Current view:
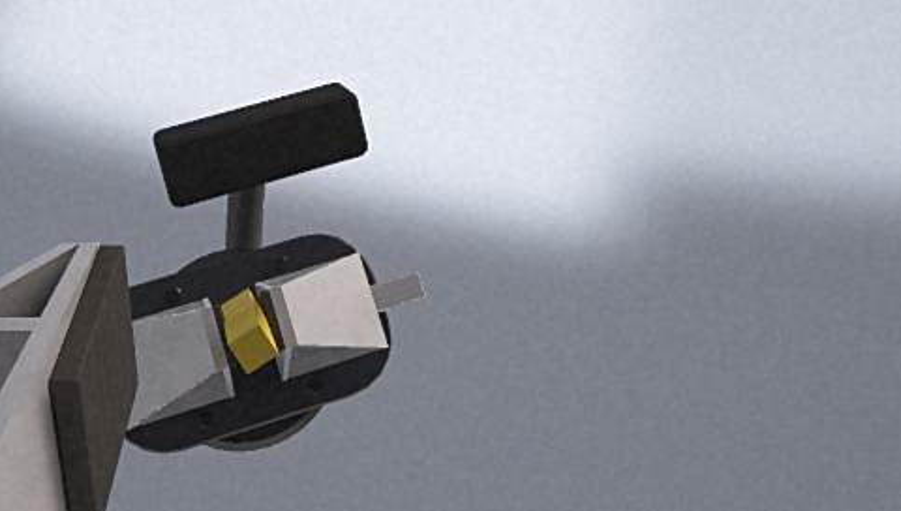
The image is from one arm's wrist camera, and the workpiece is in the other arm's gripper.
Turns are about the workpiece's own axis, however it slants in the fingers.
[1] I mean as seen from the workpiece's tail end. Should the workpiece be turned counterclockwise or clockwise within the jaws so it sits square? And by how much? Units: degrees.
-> counterclockwise, 17°
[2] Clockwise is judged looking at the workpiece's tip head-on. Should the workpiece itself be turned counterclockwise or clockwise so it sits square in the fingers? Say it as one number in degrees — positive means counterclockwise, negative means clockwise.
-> -17
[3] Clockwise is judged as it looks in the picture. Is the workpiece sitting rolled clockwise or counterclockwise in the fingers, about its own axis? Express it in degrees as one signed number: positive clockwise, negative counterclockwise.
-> -17
